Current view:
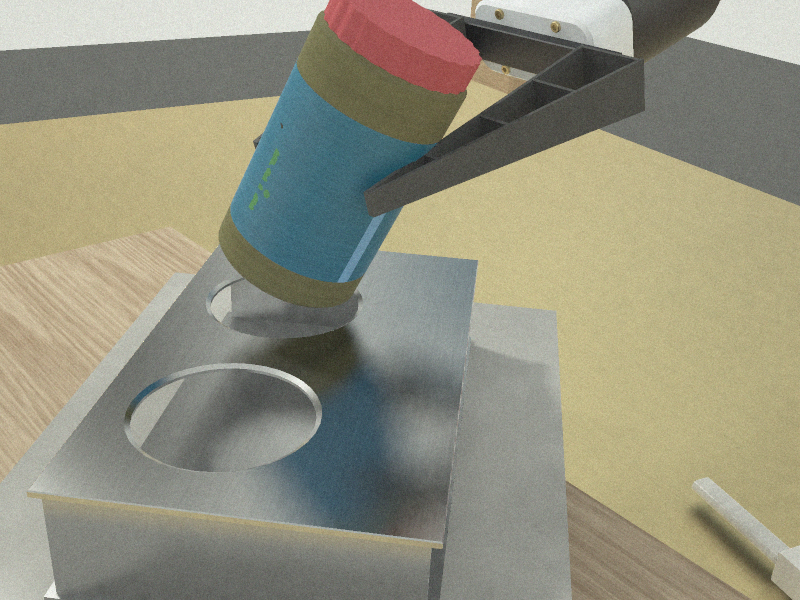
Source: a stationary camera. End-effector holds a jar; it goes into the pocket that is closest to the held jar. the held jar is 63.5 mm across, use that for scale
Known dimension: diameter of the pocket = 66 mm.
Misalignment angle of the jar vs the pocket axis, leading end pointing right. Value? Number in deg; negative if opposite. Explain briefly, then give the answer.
Leading end at x=286, y=262
50 mm back along its center line: x=335, y=167
If it were straight, that would be at x=285, y=150
The difference has a component of 49.3 px right
At about 2.47 px/mm, that's 49.3 / 2.47 = 20.0 mm
Its top leans asin(20.0 / 50) = 24° that way, so its leading end points left
Answer: -24
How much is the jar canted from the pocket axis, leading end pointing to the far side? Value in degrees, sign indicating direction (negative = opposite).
9
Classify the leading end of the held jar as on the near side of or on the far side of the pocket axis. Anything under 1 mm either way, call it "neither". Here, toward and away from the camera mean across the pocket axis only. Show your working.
Leading end at x=286, y=262, pocket at x=285, y=300
Gap along the axis ≈ 22.1 mm
Pushed straight in, it lands at x=286, y=307
Its miss has a component of 7.1 px to the near side
Scale that way ≈ 1.02 px/mm
Offset = 7.1 / 1.02 = 7.0 mm
Answer: near side
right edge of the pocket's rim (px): x=358, y=299
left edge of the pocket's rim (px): x=210, y=300
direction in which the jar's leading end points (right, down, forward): [-0.46, 0.75, 0.48]
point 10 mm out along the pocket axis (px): x=285, y=280
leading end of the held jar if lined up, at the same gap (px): x=284, y=255
